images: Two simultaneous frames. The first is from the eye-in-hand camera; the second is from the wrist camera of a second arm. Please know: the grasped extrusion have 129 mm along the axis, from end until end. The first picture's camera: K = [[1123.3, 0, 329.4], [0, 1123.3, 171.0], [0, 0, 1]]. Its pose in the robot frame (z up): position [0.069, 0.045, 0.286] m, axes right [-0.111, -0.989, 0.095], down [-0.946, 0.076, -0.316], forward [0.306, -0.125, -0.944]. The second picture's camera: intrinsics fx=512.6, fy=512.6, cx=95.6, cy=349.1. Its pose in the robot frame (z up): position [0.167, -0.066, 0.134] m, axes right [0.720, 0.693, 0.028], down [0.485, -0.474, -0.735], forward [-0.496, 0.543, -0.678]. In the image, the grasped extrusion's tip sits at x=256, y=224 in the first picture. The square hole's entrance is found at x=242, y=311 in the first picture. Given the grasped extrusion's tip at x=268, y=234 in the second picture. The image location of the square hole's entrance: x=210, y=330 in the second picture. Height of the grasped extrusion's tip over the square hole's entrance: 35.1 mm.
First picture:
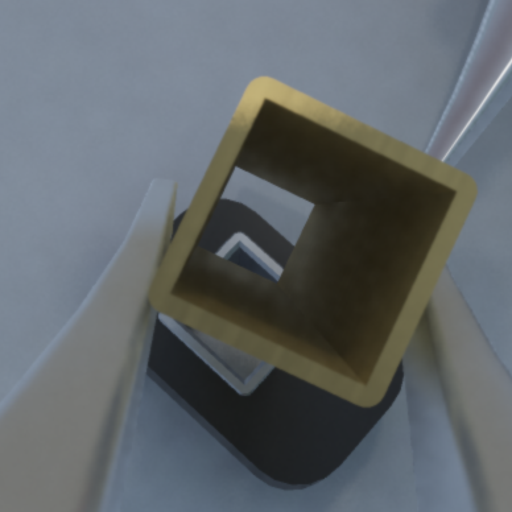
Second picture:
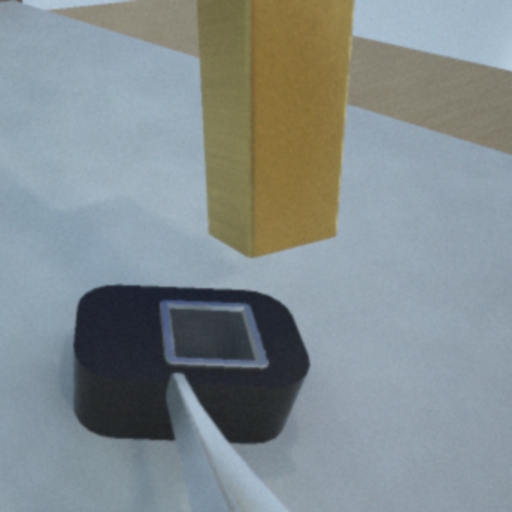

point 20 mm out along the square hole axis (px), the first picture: x=244, y=291
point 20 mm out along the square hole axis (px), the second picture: x=225, y=269
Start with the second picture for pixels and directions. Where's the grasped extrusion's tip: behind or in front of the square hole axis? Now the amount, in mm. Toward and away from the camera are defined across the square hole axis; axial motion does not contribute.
in front, 6.5 mm
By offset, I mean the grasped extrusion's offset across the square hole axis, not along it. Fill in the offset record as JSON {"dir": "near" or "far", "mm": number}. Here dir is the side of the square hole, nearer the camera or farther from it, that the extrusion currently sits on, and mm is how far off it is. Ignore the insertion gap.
{"dir": "near", "mm": 6.5}
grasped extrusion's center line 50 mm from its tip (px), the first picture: x=268, y=228
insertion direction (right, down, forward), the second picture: [-0.03, 0.73, 0.68]
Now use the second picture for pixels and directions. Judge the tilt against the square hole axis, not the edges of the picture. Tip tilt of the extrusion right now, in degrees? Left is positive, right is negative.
-14.3°
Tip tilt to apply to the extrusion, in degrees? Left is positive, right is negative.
+14.3°
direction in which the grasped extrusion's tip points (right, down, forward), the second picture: [0.16, 0.85, 0.50]
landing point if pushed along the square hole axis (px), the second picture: x=234, y=352
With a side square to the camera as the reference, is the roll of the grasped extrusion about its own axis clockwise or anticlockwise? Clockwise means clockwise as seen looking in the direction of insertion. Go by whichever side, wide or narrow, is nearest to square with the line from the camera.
anticlockwise
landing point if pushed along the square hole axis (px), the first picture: x=251, y=268
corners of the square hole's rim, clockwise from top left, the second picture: x=170, y=305, x=242, y=308, x=256, y=358, x=176, y=355
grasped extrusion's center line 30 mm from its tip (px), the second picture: x=270, y=80
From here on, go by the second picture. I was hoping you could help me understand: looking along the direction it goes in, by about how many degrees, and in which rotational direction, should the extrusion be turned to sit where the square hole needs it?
17.4° clockwise
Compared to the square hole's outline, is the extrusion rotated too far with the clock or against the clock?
against
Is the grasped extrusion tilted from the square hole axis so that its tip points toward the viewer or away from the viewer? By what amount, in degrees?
toward, 8.0°
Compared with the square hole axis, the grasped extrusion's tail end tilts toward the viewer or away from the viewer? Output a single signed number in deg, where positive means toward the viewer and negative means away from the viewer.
-8.0
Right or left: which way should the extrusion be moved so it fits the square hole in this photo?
left
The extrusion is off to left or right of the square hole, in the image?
Right
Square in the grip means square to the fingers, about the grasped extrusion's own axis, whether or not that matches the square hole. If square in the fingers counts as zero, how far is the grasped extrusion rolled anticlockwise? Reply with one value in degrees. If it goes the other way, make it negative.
-18.4
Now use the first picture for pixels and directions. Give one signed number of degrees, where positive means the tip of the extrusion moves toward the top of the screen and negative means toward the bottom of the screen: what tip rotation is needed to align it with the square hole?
-16.3
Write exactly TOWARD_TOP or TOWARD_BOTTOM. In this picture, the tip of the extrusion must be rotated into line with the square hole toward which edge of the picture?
TOWARD_BOTTOM
